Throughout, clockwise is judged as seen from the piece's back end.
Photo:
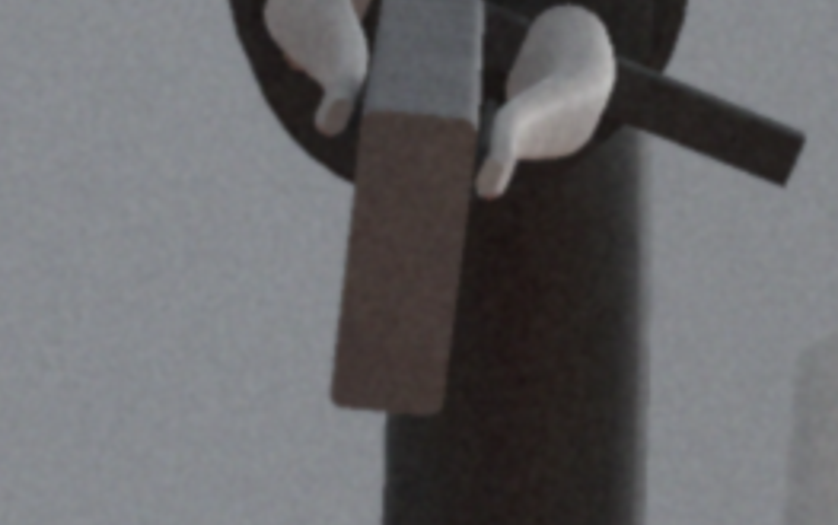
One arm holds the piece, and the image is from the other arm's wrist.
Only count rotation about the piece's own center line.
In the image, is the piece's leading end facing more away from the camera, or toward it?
toward
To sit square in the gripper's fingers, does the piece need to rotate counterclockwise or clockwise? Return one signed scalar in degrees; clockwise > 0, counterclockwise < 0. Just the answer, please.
-16
